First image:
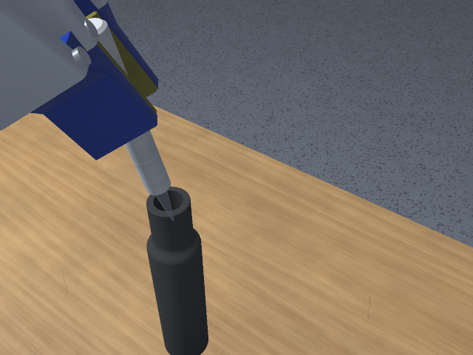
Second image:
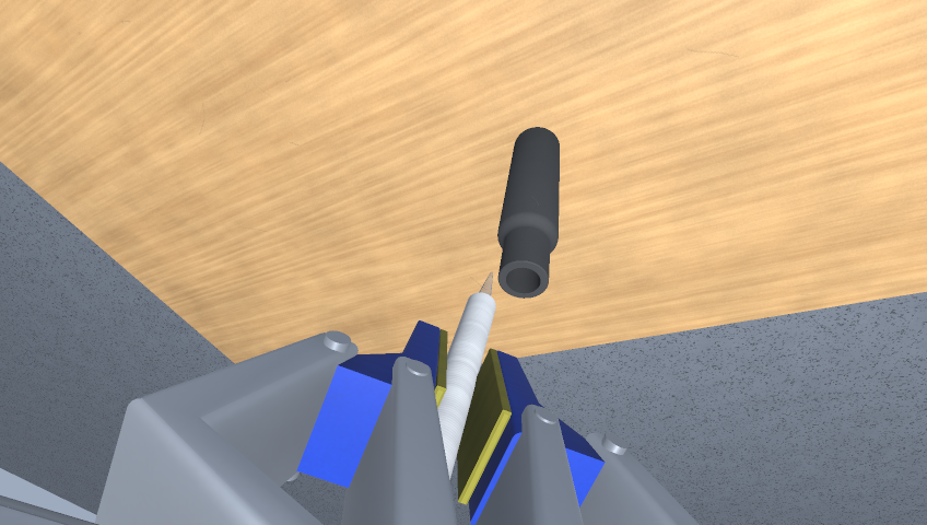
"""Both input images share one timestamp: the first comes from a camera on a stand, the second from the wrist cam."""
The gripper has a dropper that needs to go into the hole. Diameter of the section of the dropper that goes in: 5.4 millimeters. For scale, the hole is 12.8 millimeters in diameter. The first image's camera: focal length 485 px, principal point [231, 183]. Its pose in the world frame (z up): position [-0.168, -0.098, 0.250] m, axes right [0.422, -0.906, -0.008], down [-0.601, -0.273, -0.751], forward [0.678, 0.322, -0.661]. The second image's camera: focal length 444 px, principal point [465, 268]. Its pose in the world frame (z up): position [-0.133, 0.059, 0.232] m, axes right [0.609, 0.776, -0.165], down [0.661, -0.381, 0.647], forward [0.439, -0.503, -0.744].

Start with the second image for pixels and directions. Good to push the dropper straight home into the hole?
Not yet. Swing the dropper's tail end 3.1 deg right and 11.5 deg away from the camera, pivoting on its leading end. Move the dropper 11.8 mm right. Then slide it straight in.
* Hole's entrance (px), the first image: [168, 200]
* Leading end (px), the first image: [173, 219]
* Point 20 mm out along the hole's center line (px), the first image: [163, 163]
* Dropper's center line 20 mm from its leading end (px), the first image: [159, 188]
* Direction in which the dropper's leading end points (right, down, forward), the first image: [0.17, 0.65, 0.74]
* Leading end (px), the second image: [491, 272]
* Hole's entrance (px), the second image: [523, 280]
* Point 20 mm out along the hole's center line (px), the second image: [519, 320]
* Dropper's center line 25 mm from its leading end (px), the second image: [479, 310]
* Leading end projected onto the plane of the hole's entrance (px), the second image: [491, 272]
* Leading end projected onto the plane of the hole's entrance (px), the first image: [173, 220]
